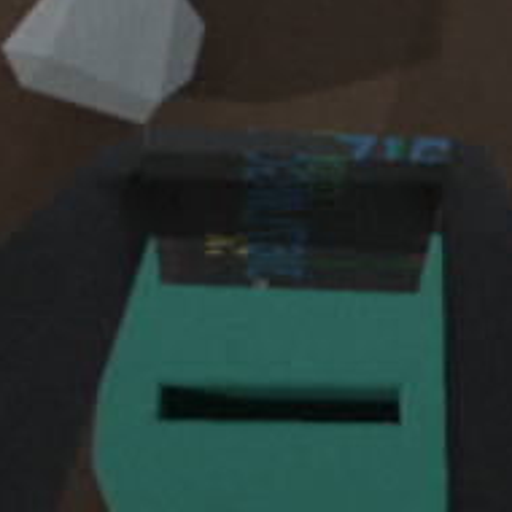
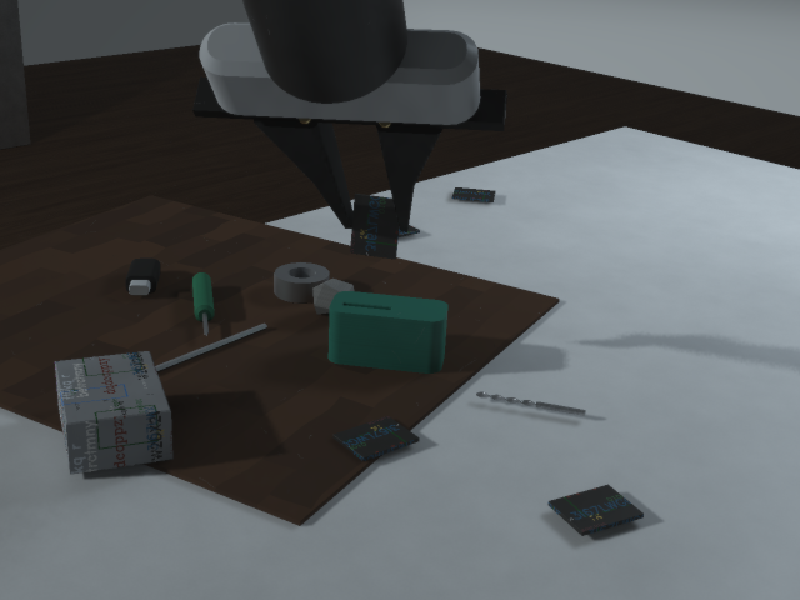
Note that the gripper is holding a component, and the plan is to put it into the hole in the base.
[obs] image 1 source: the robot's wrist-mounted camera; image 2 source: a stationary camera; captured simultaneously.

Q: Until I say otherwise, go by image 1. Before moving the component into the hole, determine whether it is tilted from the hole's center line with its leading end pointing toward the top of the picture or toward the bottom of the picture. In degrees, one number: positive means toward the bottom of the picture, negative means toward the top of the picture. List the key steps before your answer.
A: Leading end at [289, 278]
30 mm back along its center line: [296, 154]
If it were straight, that would be at [279, 152]
The difference has a component of 1.6 px toward the bottom of the picture
At about 12.47 px/mm, that's 1.6 / 12.47 = 0.1 mm
Its top leans asin(0.1 / 30) = 0° that way
=> 0
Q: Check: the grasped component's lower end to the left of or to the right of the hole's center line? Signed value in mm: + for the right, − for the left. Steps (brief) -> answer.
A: Leading end at [289, 278], hole at [280, 402]
Gap along the axis ≈ 26.8 mm
Pushed straight in, it lands at [296, 362]
Its miss has a component of 15.4 px to the right
Scale that way ≈ 9.52 px/mm
Offset = 15.4 / 9.52 = 1.6 mm
=> 1.6
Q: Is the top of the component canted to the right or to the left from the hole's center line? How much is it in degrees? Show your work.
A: Leading end at [289, 278]
30 mm back along its center line: [296, 154]
If it were straight, that would be at [279, 152]
The difference has a component of 16.9 px to the right
At about 12.53 px/mm, that's 16.9 / 12.53 = 1.3 mm
Its top leans asin(1.3 / 30) = 2° that way, so its leading end points to the left
=> right, 2 degrees
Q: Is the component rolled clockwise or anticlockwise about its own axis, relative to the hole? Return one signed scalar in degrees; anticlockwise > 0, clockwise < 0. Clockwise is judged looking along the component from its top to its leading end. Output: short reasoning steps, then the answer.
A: Across its leading end, its midline runs from [161, 273] to [417, 283]
Matched to the hole, that would run from [161, 274] to [417, 282]
So it's rolled about 0°
=> 0
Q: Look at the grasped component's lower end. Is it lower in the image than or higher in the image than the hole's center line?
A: higher
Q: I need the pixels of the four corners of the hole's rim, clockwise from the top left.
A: [160, 383], [401, 386], [401, 422], [157, 418]
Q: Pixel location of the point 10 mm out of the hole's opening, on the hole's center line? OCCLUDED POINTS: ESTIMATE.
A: [276, 374]
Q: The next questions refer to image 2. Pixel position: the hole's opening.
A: [367, 306]
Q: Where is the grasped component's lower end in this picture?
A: [373, 255]
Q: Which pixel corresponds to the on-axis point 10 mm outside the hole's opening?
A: [367, 288]
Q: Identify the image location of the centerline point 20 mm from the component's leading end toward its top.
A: [376, 219]
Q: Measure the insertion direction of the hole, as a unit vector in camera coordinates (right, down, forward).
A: [-0.05, 0.92, 0.40]
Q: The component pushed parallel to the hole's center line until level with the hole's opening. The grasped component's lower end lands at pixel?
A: [371, 303]
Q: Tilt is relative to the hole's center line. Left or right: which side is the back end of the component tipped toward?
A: Right
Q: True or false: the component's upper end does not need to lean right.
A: true
